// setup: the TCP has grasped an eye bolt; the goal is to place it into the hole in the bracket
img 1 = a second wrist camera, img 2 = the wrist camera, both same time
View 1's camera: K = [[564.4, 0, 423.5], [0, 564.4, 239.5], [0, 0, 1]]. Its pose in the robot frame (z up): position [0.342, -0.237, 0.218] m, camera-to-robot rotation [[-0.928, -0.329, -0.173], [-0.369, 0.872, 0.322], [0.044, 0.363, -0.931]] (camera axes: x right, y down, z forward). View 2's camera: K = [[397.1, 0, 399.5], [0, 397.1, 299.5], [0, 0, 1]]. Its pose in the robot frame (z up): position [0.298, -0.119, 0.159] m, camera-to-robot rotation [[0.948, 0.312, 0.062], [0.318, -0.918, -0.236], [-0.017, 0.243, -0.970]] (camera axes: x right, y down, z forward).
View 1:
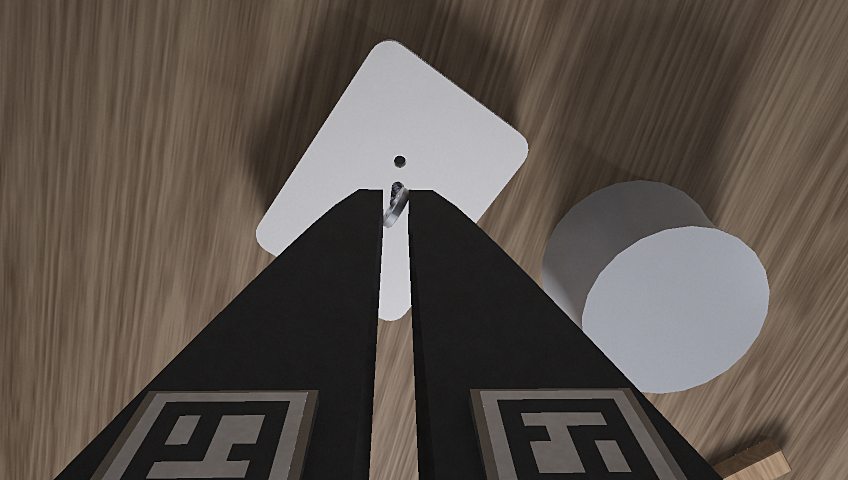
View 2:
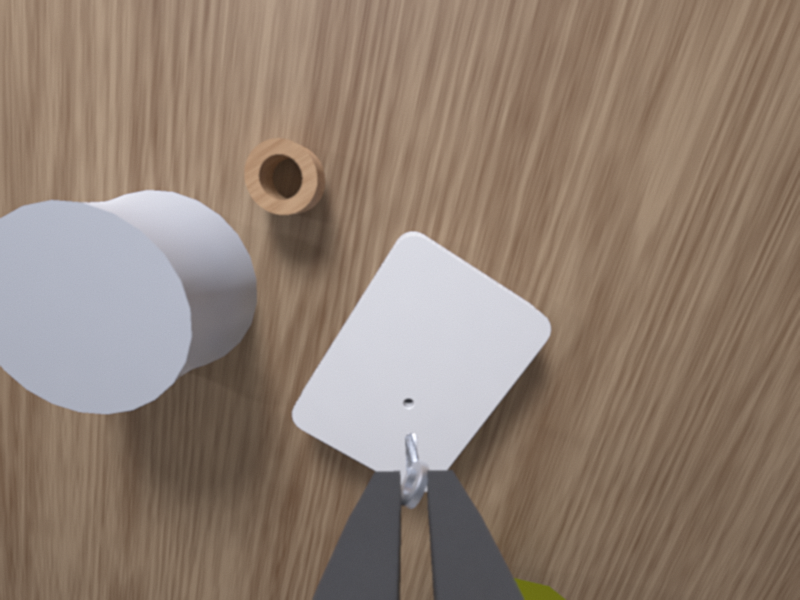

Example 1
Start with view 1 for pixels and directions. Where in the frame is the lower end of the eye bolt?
x=397, y=187
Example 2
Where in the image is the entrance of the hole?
x=399, y=161
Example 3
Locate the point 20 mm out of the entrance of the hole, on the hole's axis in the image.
x=400, y=175
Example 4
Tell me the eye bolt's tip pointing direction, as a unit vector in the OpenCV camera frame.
[-0.02, -0.36, 0.93]
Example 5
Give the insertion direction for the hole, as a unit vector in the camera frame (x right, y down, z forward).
[-0.04, -0.36, 0.93]
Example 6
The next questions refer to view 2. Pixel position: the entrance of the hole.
x=408, y=403
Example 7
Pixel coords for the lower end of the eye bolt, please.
x=410, y=438
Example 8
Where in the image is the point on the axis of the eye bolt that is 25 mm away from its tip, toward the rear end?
x=414, y=491
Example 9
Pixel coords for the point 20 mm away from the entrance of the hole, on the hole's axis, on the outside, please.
x=408, y=431
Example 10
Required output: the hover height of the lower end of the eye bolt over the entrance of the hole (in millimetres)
26.9 mm
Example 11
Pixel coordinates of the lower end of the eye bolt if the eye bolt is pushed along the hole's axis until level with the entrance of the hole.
x=410, y=398
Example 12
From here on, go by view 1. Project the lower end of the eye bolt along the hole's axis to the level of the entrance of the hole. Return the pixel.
x=397, y=166
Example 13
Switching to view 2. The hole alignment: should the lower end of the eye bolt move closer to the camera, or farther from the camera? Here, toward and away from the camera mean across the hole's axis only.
Farther
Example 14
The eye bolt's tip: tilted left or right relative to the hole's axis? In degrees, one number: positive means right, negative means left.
-1.6
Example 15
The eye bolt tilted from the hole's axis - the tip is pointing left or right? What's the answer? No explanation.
Left
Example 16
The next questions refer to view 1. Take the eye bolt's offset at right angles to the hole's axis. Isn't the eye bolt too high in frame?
No
